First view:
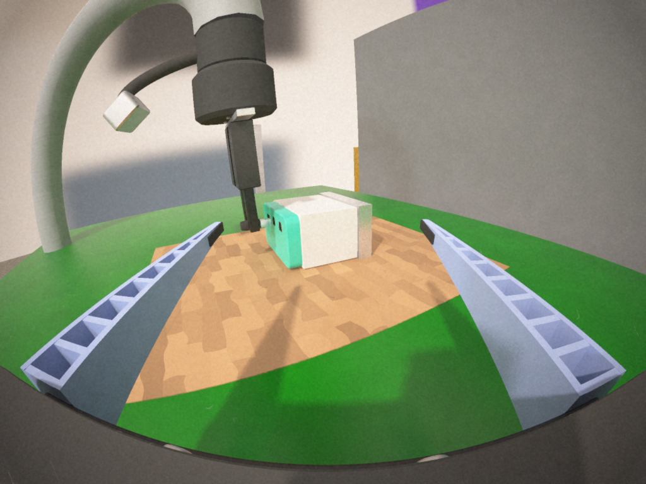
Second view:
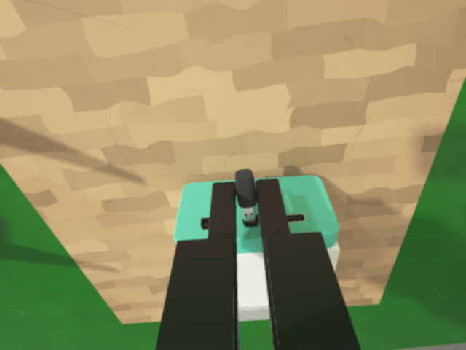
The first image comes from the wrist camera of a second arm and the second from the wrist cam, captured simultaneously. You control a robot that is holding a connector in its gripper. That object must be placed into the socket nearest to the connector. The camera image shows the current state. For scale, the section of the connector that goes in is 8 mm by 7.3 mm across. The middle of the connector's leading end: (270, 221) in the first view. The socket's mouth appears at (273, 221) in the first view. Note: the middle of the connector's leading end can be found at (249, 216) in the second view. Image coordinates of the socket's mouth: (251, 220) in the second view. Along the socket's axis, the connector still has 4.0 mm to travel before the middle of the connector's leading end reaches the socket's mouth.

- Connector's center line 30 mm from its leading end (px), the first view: (243, 225)
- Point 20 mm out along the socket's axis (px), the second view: (249, 196)
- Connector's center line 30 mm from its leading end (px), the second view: (244, 177)
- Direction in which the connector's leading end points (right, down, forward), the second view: [0.11, 0.77, 0.63]
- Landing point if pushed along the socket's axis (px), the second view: (249, 220)
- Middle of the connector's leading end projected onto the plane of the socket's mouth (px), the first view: (274, 221)
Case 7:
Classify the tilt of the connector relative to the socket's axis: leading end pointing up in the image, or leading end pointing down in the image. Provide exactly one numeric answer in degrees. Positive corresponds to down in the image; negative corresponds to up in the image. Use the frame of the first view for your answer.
0
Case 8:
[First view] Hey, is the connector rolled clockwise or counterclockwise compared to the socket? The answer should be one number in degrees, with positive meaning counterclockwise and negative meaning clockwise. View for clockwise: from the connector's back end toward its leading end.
0
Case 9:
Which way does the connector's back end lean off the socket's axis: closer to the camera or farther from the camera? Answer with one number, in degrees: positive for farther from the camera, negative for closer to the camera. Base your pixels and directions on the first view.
-3
